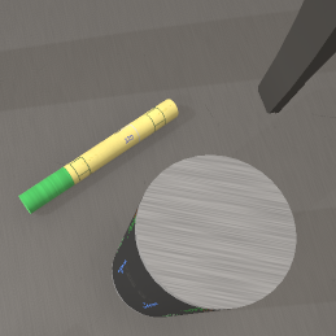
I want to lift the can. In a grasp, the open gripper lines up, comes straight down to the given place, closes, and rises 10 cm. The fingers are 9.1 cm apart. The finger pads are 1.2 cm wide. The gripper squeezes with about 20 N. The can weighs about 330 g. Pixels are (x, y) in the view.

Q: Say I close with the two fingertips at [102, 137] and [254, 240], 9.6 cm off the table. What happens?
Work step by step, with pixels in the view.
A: Way in: a finger hits the can at [292, 217].
Answer: A finger hits the can on the way in.
